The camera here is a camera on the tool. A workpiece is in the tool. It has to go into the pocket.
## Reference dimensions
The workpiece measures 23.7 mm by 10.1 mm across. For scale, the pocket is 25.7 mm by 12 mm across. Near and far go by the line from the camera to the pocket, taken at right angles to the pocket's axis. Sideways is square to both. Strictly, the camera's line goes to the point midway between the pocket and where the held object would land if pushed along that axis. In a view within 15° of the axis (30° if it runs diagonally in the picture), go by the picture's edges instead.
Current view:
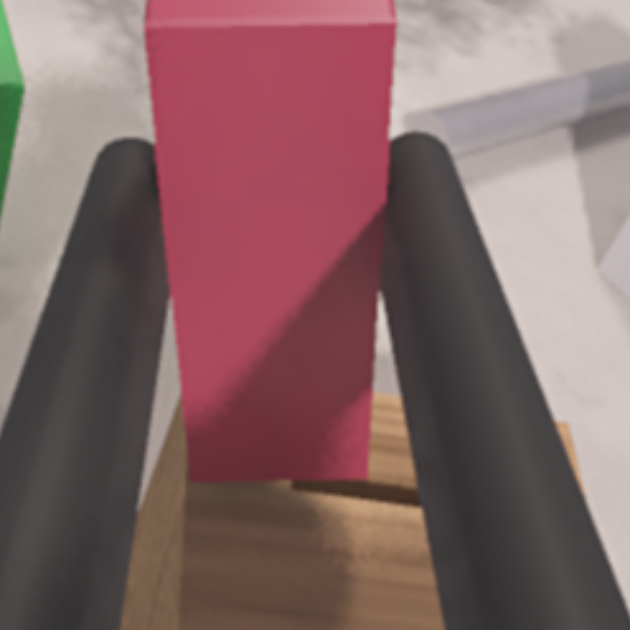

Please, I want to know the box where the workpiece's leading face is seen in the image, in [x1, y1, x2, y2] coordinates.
[194, 420, 363, 481]

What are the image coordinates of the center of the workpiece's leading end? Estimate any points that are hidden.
x=278, y=450

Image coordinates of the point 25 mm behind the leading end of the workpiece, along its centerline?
x=276, y=336

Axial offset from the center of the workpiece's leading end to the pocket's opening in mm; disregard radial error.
5.6 mm

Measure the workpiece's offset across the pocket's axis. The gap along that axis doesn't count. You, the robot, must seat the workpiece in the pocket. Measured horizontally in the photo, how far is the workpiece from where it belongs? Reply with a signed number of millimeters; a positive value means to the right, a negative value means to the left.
-13.1 mm

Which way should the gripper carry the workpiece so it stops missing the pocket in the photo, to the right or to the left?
It should carry it to the right.

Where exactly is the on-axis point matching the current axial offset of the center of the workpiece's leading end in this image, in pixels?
x=388, y=443

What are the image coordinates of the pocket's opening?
x=375, y=465

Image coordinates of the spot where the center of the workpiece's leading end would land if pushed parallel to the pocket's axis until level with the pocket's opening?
x=267, y=473

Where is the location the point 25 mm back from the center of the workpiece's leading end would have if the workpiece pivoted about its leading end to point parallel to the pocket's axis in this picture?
x=331, y=333

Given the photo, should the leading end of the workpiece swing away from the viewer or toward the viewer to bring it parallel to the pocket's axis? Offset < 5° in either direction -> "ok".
toward

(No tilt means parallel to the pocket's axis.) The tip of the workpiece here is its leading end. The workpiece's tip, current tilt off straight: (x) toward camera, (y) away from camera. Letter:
y

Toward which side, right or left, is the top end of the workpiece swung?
left

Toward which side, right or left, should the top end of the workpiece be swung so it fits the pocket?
right

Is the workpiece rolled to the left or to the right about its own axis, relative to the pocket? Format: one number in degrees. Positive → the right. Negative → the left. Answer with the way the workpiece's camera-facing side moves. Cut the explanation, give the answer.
0

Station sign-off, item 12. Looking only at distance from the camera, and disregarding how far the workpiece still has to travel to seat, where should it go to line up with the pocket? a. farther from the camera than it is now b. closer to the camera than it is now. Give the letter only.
a

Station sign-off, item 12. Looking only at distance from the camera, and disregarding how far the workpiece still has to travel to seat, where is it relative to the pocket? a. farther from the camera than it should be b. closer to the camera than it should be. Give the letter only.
b

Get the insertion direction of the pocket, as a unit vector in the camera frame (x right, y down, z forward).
[-0.27, 0.76, 0.60]

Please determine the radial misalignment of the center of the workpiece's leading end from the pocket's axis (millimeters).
16.6
